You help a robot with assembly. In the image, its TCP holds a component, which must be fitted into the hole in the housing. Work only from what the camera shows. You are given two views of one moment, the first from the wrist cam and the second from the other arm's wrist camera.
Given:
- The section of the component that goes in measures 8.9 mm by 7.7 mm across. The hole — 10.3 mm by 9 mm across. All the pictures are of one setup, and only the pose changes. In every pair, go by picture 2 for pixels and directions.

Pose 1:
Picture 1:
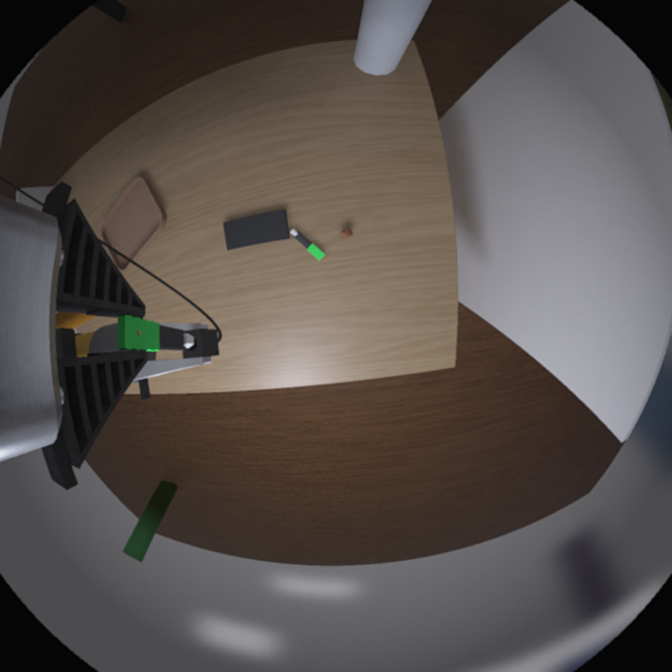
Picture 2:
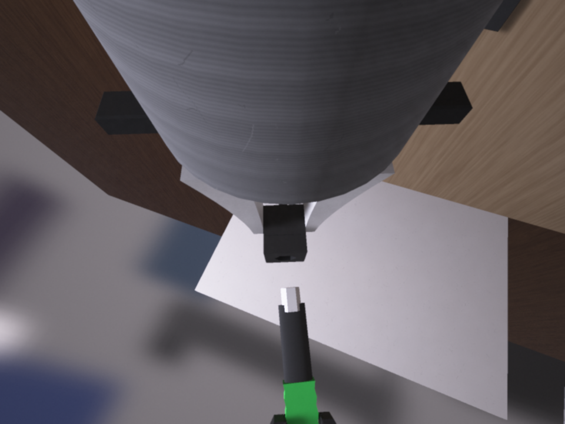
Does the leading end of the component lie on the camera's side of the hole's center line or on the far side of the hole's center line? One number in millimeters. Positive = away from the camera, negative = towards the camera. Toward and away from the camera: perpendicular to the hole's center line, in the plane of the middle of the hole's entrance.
6.7

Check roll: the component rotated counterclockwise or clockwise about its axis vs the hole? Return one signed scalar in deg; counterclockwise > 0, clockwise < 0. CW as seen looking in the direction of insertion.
-1

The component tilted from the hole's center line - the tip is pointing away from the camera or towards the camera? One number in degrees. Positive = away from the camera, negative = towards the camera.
-9
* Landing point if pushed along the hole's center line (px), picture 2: [288, 261]
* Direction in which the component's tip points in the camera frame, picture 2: [-0.09, -0.96, 0.25]

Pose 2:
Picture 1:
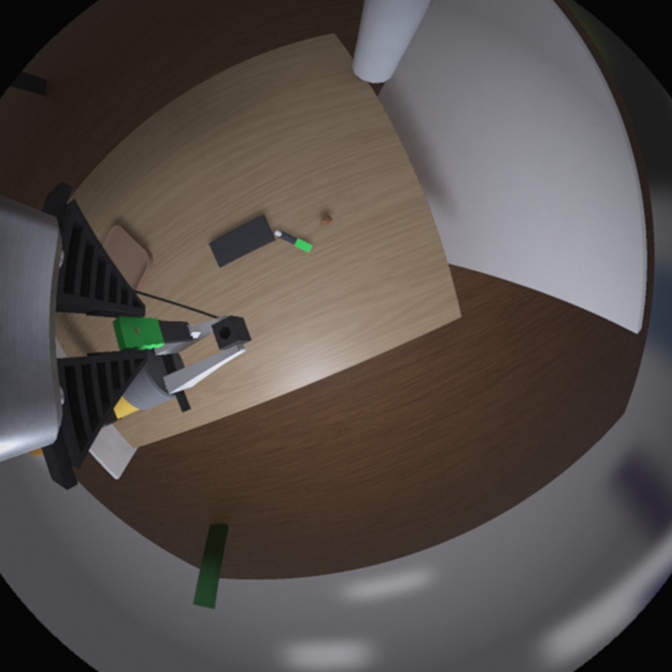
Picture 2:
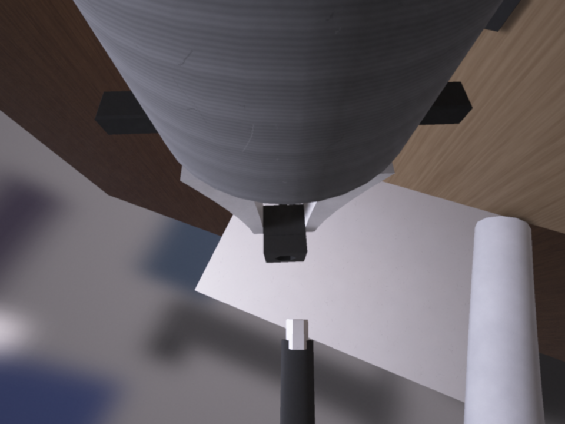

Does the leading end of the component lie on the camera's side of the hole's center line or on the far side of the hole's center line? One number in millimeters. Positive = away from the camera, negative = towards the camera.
-6.8

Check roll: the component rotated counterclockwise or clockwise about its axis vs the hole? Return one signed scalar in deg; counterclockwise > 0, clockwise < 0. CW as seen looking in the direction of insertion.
-1

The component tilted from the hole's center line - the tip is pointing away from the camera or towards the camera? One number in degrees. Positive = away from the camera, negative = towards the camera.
-2
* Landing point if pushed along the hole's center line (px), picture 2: [293, 254]
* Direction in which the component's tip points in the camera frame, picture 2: [0.02, -0.93, 0.36]

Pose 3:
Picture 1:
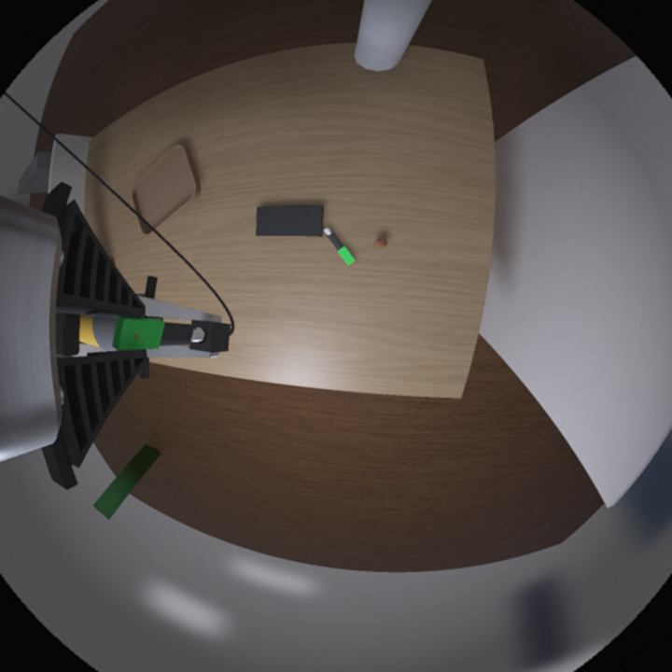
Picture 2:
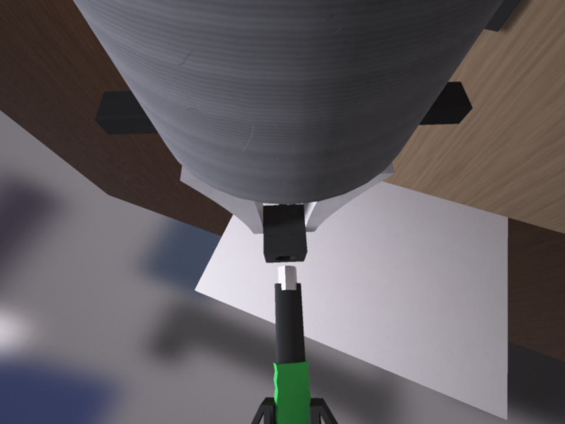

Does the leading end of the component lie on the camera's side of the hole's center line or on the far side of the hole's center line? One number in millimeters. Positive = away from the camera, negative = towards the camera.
1.5

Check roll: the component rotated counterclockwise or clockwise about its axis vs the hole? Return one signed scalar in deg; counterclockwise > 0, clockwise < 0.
-13

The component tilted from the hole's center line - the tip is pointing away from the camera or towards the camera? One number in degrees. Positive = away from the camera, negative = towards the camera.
-2
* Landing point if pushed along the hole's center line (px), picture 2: [286, 258]
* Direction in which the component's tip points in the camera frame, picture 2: [-0.03, -0.93, 0.36]
